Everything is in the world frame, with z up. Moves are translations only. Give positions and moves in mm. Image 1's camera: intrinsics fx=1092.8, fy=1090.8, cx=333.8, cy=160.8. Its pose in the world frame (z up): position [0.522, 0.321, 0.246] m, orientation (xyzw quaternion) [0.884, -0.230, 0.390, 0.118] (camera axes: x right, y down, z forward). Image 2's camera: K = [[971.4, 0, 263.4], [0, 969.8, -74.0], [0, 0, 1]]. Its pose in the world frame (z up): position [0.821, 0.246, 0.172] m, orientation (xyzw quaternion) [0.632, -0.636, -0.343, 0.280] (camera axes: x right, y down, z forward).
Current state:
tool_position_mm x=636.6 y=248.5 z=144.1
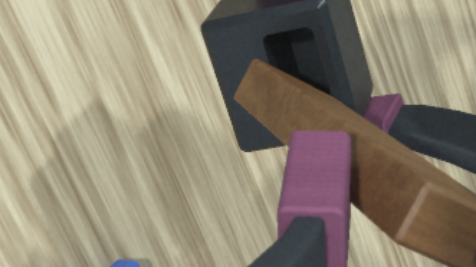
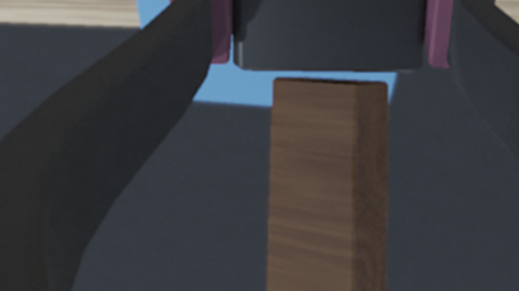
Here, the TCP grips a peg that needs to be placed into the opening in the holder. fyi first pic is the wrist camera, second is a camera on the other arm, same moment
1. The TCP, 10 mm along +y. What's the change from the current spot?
x=0.0 y=10.0 z=0.0
